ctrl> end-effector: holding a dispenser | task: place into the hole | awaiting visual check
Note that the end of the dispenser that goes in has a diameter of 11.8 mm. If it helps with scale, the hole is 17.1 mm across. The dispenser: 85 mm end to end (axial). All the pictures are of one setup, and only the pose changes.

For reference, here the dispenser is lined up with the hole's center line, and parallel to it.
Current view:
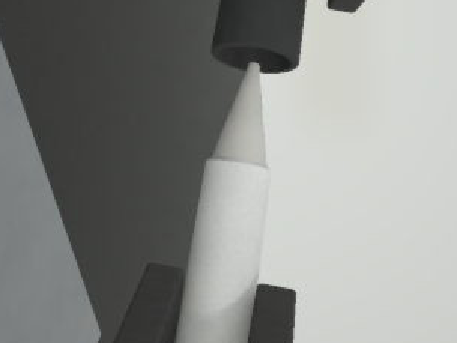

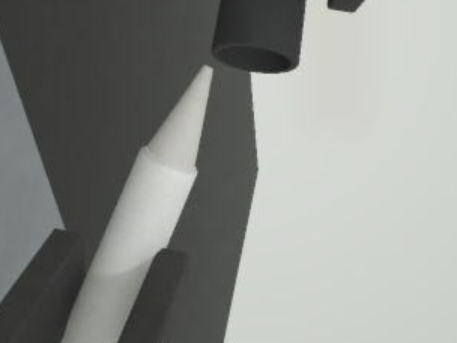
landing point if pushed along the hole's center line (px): (210, 54)

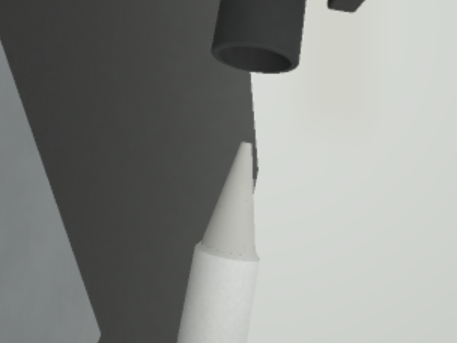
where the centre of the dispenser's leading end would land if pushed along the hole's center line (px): (257, 66)

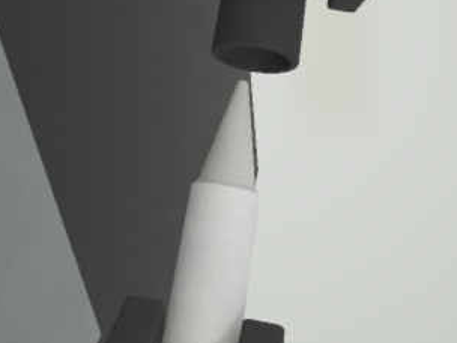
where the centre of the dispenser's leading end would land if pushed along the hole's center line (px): (247, 55)

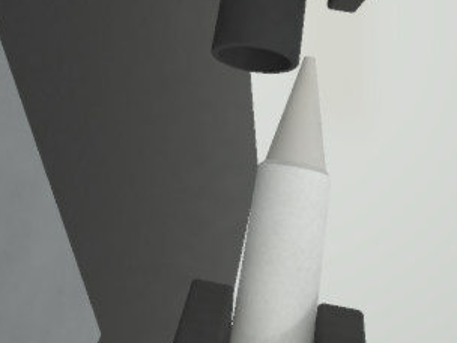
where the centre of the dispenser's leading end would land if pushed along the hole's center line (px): (310, 51)

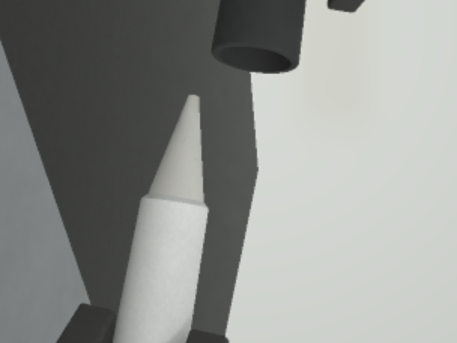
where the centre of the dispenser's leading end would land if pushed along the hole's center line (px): (201, 53)

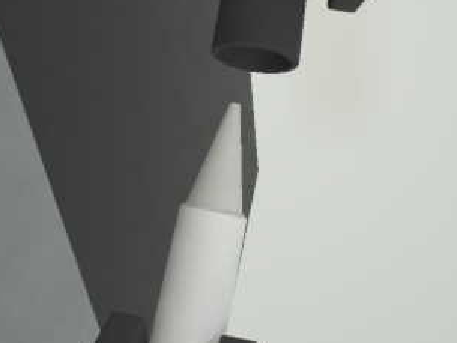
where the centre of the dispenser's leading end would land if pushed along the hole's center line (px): (242, 59)

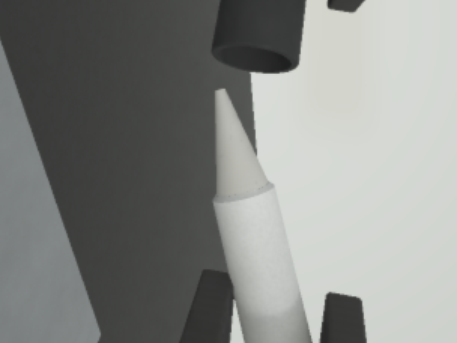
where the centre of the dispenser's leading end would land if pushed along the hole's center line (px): (225, 56)
